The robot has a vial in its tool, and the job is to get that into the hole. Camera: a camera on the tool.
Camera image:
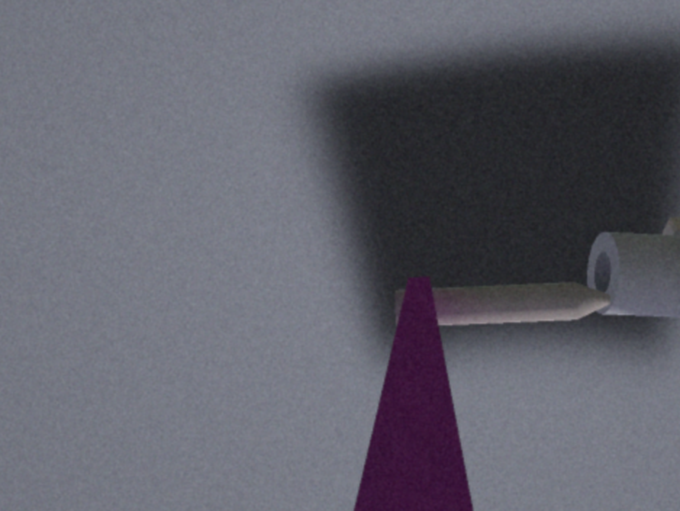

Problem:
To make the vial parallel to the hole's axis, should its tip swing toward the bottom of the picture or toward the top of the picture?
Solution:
Down
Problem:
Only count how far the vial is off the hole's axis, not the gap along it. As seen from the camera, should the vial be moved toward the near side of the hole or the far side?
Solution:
far
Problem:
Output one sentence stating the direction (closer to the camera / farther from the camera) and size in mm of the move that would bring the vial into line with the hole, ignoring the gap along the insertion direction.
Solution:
Move it 11.8 mm farther from the camera.
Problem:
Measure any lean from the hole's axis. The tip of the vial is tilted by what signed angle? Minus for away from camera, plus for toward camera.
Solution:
+7°
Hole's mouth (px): (602, 272)
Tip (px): (609, 299)
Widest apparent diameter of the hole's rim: 42 px
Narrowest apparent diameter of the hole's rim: 16 px
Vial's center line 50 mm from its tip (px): (415, 307)
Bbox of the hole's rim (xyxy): [594, 251, 610, 294]
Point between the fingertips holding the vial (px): (420, 297)
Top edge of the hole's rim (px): (603, 251)
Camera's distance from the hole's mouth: 17.0 cm
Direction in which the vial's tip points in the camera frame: [1.00, -0.05, -0.04]
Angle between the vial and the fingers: 90°
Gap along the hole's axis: 2.5 mm
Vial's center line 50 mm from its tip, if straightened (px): (415, 290)
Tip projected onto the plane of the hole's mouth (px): (618, 299)
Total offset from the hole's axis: 13.6 mm
